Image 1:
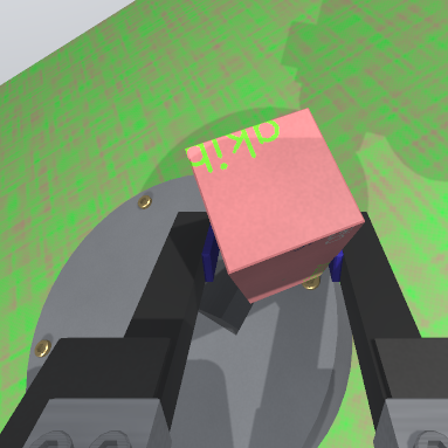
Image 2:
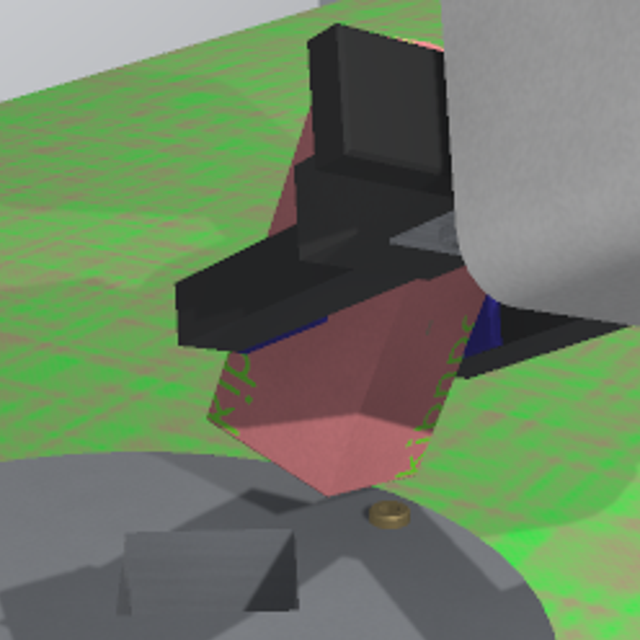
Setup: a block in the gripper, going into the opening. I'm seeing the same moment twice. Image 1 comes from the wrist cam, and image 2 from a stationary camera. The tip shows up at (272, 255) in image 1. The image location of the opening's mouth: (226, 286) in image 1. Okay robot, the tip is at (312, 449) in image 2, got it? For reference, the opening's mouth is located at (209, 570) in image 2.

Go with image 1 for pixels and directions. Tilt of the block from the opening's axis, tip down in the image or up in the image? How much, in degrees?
Up, 9°
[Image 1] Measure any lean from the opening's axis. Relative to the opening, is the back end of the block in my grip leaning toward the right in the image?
Yes
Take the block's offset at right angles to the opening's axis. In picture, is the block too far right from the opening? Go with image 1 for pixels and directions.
Yes
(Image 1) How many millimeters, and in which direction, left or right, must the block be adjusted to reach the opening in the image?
22.3 mm, left
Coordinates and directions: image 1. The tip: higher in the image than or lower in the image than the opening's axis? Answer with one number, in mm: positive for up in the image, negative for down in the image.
5.5
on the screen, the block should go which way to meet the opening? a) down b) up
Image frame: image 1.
a
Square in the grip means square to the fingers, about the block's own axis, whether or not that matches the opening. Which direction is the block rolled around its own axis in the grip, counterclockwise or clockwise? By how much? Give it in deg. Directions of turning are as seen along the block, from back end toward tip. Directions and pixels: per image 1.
Counterclockwise, 21°
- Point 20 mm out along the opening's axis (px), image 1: (202, 270)
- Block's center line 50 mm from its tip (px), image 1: (271, 205)
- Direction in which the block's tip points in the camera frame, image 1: [0.00, 0.33, 0.94]
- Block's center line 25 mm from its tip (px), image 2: (365, 304)
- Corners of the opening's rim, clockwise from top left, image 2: (125, 532), (294, 528), (299, 610), (115, 615)
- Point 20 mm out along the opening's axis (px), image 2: (203, 450)
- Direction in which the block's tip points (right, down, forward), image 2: [-0.34, 0.84, 0.43]
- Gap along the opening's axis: 12.8 mm
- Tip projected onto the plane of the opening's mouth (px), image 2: (313, 521)
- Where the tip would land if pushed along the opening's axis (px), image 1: (282, 266)
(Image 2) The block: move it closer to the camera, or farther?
Closer
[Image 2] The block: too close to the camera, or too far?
Too far
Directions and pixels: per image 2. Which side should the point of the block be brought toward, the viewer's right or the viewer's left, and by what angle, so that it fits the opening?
The viewer's right, 19°
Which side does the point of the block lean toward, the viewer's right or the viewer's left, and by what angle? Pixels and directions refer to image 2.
The viewer's left, 19°
